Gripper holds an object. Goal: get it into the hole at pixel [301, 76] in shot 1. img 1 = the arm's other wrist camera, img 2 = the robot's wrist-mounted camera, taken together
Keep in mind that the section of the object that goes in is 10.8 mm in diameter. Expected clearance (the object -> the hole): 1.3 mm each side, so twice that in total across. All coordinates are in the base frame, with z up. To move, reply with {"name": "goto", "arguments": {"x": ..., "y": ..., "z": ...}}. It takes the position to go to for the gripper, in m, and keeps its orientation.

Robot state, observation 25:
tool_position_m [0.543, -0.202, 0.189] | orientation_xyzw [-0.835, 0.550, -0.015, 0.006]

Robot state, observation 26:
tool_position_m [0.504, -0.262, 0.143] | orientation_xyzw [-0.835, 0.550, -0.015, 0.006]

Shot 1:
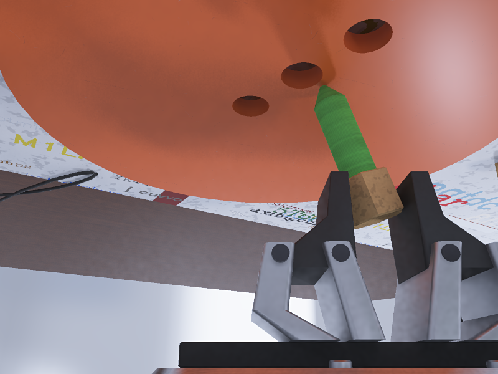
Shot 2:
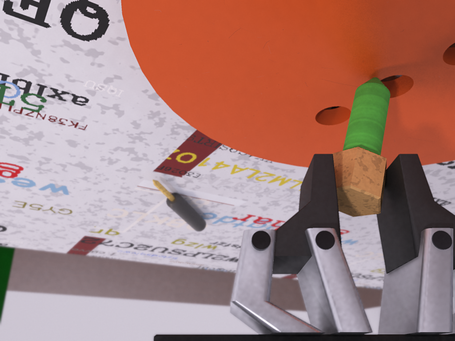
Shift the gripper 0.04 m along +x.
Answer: {"name": "goto", "arguments": {"x": 0.544, "y": -0.262, "z": 0.143}}
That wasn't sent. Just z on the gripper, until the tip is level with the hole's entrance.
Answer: {"name": "goto", "arguments": {"x": 0.504, "y": -0.262, "z": 0.142}}
